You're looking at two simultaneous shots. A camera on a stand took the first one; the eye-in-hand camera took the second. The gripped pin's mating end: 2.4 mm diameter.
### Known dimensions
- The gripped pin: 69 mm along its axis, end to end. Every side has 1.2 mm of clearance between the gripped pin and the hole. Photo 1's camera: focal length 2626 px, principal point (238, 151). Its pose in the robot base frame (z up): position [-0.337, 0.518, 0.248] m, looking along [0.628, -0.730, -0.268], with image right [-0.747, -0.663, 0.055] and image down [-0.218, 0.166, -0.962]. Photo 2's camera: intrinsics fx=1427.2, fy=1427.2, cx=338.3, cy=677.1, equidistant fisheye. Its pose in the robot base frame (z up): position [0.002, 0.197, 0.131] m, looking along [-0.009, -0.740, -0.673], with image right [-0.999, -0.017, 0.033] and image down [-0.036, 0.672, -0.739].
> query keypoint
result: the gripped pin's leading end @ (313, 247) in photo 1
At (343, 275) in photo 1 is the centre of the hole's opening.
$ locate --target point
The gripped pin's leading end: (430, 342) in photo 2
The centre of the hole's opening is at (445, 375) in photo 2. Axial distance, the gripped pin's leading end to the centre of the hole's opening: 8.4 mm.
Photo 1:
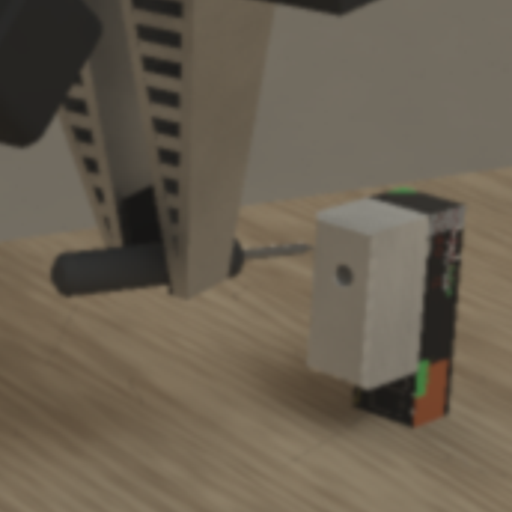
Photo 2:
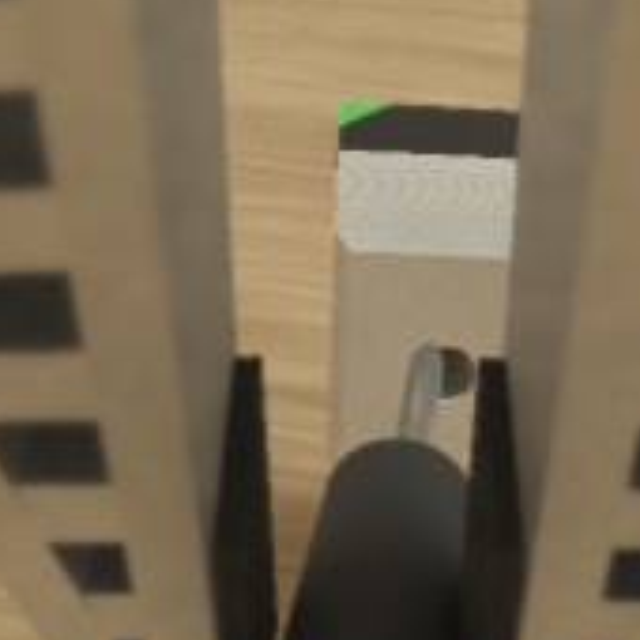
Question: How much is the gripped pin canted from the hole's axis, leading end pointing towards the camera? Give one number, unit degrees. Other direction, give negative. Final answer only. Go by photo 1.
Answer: 4
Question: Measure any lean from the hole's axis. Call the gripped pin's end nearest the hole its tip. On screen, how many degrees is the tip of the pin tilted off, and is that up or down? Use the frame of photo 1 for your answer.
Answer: 8°, down
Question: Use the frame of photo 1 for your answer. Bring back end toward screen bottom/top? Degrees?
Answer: Toward screen bottom, 8°
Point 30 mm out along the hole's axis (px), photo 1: (250, 304)
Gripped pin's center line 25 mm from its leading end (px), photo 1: (225, 257)
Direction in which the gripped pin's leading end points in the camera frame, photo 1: [0.74, -0.06, 0.67]
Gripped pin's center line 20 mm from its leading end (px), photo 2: (405, 473)
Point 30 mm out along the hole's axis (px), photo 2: (465, 613)
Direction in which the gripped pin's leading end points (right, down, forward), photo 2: [0.13, -0.60, 0.79]
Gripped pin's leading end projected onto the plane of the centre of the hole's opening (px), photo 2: (426, 290)
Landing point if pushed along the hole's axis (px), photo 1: (338, 239)
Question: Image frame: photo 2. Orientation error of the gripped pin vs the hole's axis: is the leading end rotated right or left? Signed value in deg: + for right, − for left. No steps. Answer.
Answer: 6
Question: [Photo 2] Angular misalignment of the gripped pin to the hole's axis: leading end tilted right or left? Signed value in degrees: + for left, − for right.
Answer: -6
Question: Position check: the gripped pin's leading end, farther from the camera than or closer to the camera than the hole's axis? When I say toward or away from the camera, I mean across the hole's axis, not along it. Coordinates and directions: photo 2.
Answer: Closer
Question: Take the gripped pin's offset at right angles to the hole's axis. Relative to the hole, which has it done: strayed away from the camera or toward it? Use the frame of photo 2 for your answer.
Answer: toward
